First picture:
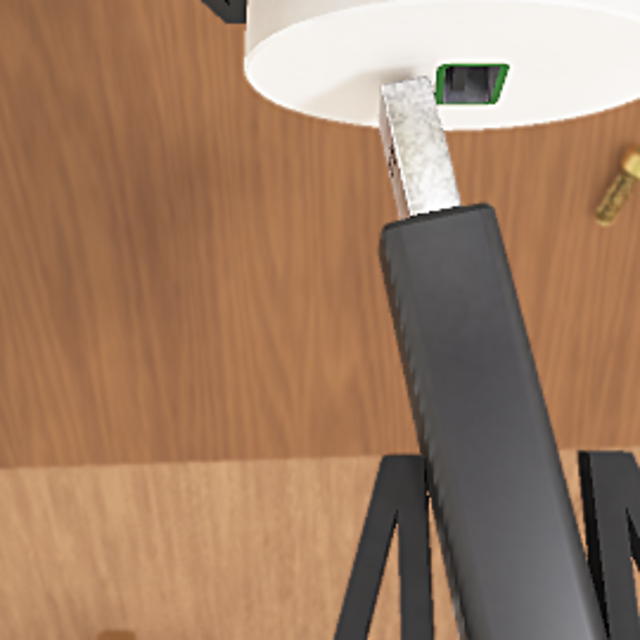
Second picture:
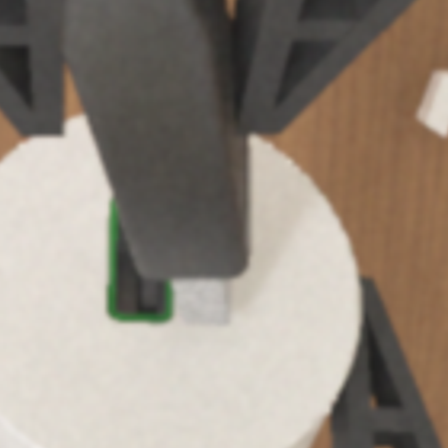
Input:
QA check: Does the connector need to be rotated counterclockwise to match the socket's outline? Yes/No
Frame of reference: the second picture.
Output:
Yes

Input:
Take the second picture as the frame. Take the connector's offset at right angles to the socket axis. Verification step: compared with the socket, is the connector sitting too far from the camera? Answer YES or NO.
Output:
NO

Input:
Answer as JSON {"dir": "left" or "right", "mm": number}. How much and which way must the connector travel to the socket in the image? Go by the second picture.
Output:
{"dir": "left", "mm": 6.8}

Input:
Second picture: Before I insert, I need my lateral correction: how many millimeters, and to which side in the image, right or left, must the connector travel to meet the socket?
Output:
6.8 mm, left

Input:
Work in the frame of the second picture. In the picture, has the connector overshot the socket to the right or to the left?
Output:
It has overshot to the right.

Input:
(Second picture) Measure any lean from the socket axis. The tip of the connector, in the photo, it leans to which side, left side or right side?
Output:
right

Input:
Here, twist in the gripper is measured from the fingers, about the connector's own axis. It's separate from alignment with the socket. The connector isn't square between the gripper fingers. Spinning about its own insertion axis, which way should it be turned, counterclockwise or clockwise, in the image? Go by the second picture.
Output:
counterclockwise

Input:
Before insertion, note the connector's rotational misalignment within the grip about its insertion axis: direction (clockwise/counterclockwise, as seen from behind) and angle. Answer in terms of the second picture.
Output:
Clockwise, 6°

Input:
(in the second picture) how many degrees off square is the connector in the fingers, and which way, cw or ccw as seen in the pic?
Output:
6° cw
